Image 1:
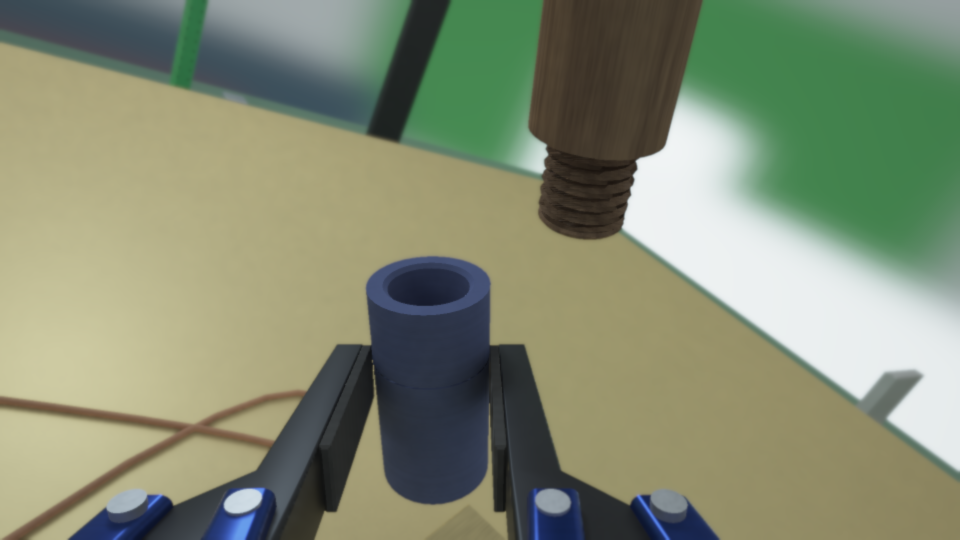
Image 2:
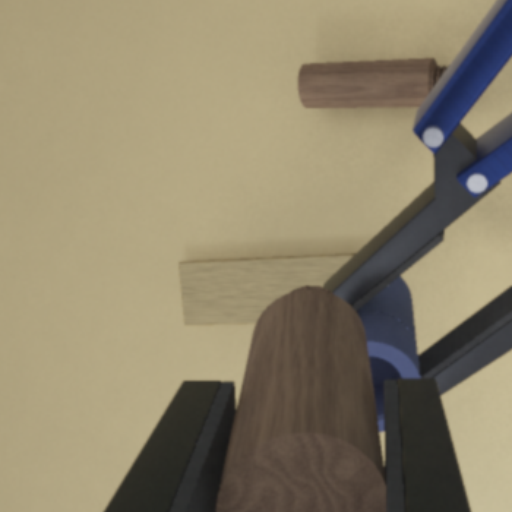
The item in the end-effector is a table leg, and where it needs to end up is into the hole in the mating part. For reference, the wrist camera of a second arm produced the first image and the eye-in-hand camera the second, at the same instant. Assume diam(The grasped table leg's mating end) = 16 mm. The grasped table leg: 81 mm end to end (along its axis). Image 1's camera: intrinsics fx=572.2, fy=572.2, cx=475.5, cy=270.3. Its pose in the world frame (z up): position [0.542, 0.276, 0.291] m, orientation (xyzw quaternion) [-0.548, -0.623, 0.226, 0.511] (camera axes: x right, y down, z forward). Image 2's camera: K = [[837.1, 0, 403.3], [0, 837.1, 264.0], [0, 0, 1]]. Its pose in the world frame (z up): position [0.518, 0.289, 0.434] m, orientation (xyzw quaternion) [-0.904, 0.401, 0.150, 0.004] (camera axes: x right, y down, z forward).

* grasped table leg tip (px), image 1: (580, 218)
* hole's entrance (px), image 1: (428, 282)
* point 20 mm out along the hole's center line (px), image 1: (424, 193)
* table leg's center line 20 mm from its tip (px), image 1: (600, 110)
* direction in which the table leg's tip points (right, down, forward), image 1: [-0.06, 0.81, 0.58]
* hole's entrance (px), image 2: (368, 388)
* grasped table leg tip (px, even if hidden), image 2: (310, 319)
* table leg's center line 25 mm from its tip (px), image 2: (309, 359)
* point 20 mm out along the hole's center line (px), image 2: (368, 433)
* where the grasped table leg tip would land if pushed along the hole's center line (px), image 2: (316, 285)
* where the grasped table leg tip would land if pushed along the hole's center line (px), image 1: (571, 309)
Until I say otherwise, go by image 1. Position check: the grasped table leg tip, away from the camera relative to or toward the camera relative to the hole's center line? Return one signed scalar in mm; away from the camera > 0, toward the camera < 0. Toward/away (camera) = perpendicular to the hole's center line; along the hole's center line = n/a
-10
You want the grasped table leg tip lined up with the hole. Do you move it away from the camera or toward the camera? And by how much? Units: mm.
10 mm away
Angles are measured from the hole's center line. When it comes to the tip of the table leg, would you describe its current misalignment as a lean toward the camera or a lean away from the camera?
Away
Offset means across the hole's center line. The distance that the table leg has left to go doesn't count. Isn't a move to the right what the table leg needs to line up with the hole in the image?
No
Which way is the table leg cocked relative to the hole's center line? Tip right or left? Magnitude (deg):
4 degrees left
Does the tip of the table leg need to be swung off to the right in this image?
Yes.
